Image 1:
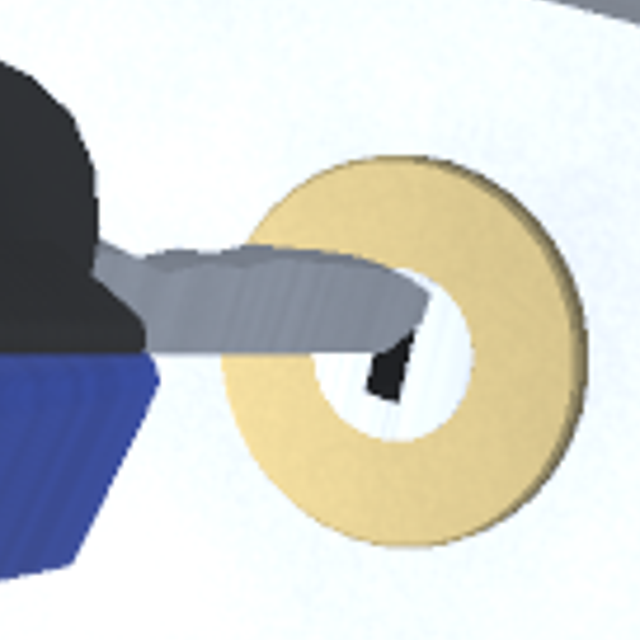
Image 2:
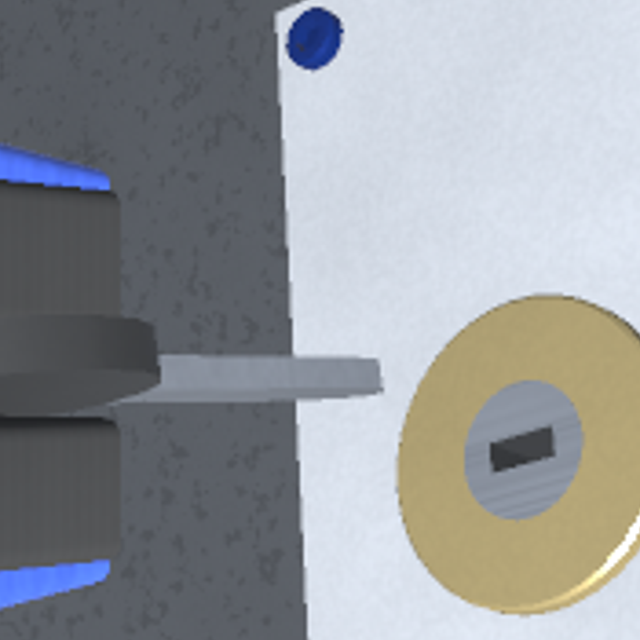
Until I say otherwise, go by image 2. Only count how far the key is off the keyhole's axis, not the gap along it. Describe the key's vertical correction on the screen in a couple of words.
Move it down

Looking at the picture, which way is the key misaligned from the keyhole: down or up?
Up

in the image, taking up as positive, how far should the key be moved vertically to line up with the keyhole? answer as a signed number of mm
-1 mm

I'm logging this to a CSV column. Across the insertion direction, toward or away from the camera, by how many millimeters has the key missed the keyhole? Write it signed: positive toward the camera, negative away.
-9

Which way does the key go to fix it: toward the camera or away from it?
Toward the camera, 9 mm.

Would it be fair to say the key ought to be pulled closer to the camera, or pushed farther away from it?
pulled

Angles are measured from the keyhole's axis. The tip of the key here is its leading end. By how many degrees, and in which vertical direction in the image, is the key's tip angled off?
12° up

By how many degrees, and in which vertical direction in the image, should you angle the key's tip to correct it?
12° down

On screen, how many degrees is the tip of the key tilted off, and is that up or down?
12°, up

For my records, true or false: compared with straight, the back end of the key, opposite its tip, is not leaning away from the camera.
True
